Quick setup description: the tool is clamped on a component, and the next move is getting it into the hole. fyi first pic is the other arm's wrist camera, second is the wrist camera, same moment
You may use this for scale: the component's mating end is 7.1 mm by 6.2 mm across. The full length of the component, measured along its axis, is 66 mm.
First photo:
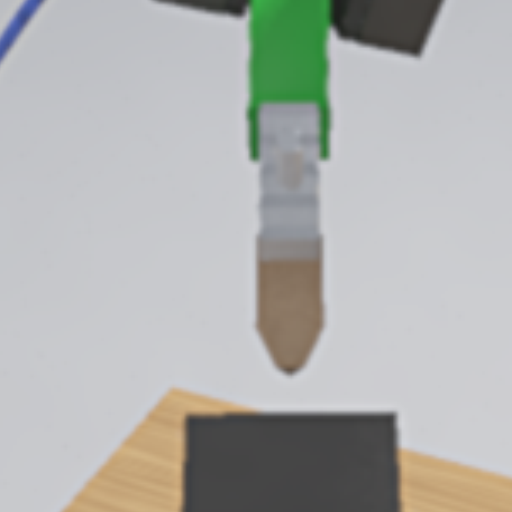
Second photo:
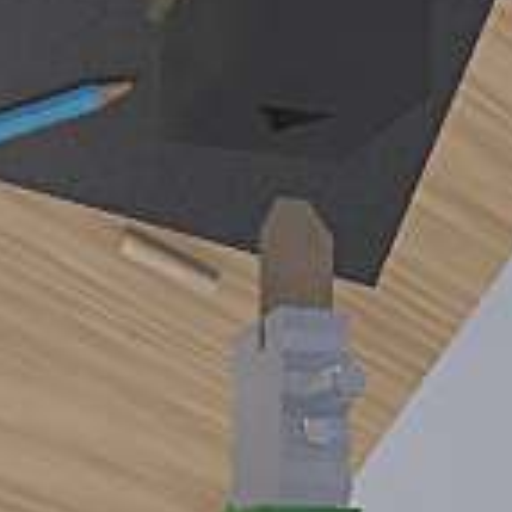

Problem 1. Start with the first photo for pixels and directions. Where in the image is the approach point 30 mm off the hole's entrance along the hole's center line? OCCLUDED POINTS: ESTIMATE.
x=290, y=184
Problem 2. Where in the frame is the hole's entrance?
x=291, y=447
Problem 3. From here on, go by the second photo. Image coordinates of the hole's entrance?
x=289, y=118
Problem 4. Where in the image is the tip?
x=289, y=201
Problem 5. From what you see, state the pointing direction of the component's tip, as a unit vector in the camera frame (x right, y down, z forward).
[0.01, -0.97, 0.24]
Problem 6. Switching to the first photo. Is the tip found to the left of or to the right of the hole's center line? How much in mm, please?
0.1 mm left
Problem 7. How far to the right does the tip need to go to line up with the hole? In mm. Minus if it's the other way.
0.1
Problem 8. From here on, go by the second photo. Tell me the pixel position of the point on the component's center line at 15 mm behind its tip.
x=288, y=361
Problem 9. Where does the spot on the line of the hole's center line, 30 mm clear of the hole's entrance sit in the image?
x=287, y=438
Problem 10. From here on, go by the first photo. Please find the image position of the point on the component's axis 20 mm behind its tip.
x=289, y=199
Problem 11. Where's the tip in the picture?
x=290, y=370
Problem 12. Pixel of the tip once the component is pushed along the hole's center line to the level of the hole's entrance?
x=290, y=447
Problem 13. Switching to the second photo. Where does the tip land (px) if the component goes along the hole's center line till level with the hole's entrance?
x=289, y=118
